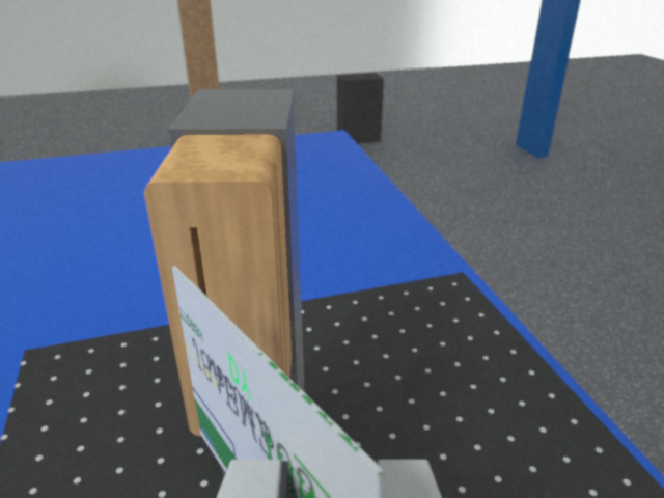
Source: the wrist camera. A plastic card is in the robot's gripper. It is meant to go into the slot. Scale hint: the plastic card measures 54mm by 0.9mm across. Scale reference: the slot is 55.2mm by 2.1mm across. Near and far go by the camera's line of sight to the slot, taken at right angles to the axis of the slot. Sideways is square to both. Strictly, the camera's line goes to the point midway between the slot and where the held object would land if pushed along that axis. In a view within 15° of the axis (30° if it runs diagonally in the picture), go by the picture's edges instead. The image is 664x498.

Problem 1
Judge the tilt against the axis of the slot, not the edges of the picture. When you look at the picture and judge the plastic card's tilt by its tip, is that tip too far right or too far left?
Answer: The tip is too far left.

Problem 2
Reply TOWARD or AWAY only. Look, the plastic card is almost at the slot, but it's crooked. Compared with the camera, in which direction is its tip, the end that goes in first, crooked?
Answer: AWAY

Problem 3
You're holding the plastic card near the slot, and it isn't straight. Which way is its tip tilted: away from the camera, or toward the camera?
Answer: away
